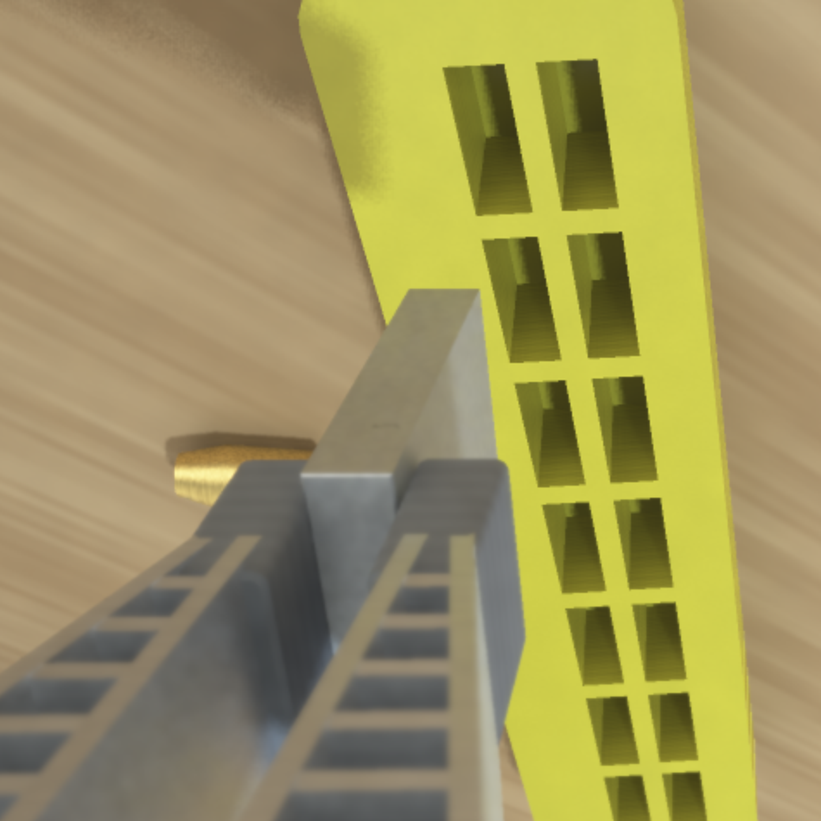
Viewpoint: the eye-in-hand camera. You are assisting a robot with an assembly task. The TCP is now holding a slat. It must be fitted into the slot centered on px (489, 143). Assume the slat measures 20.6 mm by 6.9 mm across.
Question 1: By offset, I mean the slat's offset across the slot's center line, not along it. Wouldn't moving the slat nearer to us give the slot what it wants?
No

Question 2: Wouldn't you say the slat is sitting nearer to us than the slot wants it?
Yes

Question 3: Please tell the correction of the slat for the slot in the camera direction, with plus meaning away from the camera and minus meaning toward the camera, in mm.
+4 mm

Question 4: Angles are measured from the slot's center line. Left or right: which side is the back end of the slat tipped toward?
Left

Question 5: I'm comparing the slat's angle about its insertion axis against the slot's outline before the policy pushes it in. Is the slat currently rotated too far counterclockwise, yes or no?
No.

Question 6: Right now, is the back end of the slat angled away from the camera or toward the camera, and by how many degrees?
Toward the camera, 19 degrees

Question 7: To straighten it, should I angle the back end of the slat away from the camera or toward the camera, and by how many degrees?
Away from the camera, 19 degrees

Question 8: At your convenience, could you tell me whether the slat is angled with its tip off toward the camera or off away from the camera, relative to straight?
Away
